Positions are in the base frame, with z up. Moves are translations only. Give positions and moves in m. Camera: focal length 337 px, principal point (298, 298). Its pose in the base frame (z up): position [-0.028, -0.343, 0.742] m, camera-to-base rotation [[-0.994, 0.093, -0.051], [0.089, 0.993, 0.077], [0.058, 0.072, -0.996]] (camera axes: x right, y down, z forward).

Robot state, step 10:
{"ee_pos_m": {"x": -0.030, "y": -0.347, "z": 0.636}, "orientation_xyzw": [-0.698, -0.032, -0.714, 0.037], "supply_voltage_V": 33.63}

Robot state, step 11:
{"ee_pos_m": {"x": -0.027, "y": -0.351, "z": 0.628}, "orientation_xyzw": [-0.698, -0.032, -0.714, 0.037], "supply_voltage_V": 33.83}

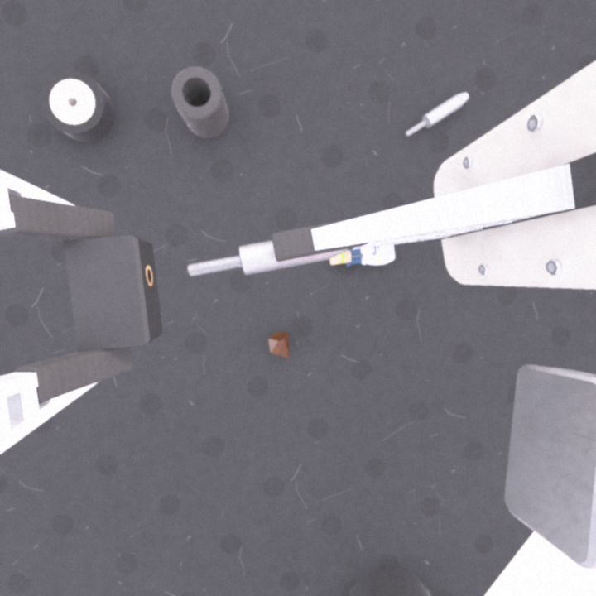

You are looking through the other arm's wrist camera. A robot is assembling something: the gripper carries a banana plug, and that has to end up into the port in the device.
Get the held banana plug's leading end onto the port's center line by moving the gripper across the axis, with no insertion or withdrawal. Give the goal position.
{"x": -0.027, "y": -0.350, "z": 0.631}
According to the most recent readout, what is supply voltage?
33.83 V
